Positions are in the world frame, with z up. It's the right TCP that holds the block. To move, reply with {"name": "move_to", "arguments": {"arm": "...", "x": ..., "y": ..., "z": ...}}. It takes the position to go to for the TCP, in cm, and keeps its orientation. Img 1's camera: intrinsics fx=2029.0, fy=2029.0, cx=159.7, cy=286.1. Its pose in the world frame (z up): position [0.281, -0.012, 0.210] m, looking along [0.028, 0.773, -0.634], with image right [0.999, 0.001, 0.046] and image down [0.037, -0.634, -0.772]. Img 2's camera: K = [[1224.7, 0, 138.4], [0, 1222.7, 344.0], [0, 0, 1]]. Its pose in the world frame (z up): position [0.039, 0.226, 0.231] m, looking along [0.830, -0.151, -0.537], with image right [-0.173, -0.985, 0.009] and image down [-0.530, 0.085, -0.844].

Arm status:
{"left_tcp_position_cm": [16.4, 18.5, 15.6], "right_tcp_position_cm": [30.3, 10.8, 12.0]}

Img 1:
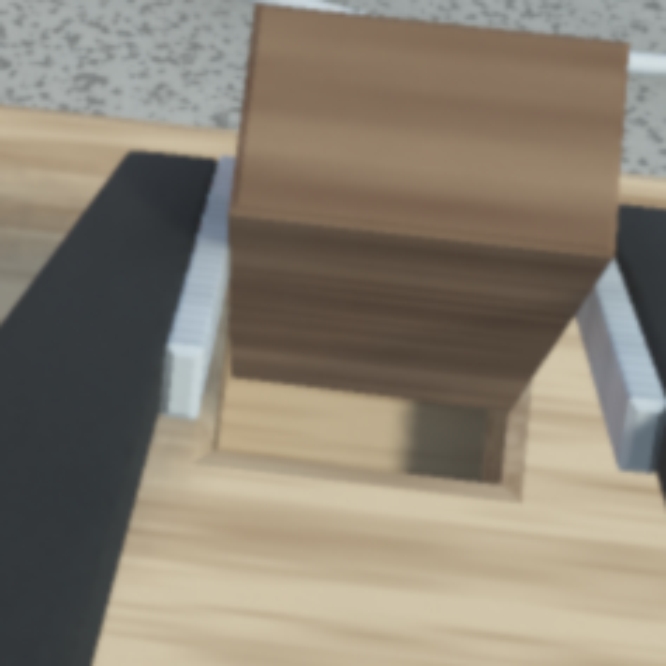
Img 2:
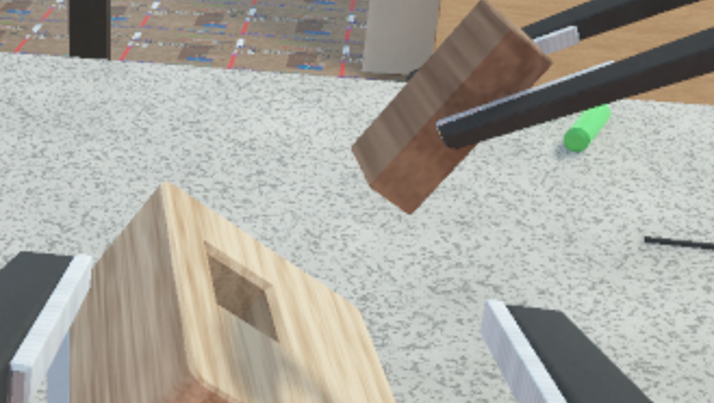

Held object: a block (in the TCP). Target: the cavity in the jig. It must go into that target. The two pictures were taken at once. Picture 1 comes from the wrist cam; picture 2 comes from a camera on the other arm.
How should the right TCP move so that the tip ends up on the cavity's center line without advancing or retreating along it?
{"name": "move_to", "arguments": {"arm": "right", "x": 30.5, "y": 11.2, "z": 12.3}}
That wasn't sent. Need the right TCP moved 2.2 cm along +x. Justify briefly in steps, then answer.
Now at [30.3, 10.8, 12.0]
Move by [2.2, 0.0, 0.0]
x: 30.3 + 2.2 = 32.5
y: 10.8 + 0.0 = 10.8
z: 12.0 + 0.0 = 12.0
So: {"name": "move_to", "arguments": {"arm": "right", "x": 32.5, "y": 10.8, "z": 12.0}}
